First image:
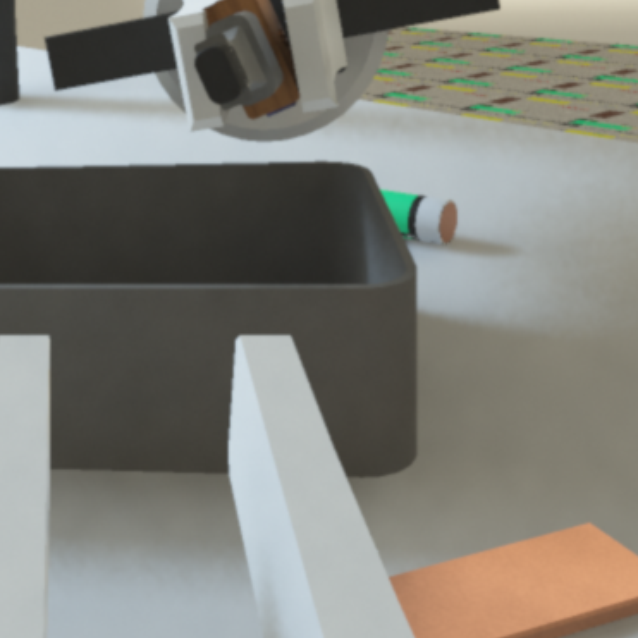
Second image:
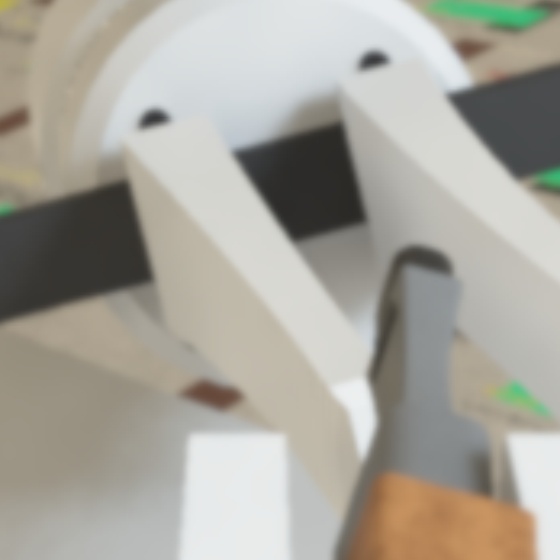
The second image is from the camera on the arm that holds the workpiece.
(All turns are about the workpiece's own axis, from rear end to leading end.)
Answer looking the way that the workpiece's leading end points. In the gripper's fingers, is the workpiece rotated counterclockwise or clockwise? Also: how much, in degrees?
14 degrees clockwise

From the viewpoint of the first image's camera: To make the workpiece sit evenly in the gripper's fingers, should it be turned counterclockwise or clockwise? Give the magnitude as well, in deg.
14 degrees clockwise

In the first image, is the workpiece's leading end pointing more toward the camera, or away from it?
Toward

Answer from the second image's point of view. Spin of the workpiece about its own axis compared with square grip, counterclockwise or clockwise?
Clockwise

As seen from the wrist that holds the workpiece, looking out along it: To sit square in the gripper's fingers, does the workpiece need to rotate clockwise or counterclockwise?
Counterclockwise
